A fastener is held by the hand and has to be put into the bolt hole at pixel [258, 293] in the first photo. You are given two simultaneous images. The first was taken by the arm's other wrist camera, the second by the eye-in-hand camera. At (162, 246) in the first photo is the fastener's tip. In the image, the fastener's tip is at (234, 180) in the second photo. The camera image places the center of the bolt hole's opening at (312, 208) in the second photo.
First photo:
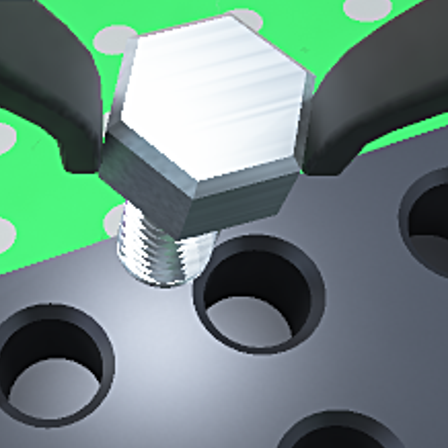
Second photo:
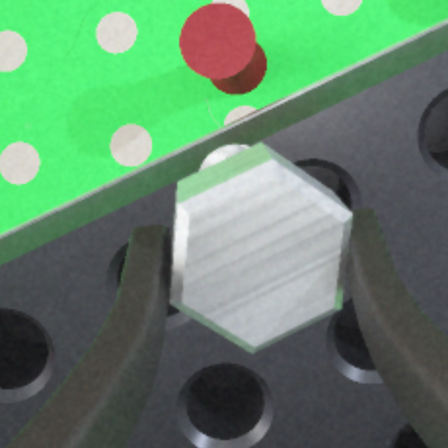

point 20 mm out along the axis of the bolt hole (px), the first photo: (275, 241)
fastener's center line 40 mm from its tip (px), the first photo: (204, 123)
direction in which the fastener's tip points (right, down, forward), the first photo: [0.00, 0.37, 0.93]
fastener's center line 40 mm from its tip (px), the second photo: (257, 245)
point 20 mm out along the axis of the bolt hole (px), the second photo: (322, 240)
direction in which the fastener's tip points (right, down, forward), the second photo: [-0.16, -0.15, 0.98]
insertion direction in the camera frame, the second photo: [-0.05, -0.15, 0.99]
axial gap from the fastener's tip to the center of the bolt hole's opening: 1 mm
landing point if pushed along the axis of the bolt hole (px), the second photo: (234, 179)
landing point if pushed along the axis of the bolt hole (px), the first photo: (161, 249)
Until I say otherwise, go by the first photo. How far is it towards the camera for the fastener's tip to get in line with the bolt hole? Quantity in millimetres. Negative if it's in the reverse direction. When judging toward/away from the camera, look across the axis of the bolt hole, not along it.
5
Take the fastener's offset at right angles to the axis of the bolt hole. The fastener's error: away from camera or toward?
Away from the camera.
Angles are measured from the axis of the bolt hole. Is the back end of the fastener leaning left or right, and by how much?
Right, 6°
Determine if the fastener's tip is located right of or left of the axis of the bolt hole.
left
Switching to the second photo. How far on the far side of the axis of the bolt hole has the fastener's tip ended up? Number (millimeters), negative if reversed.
-9
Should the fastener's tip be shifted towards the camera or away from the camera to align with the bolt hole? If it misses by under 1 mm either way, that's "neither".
away
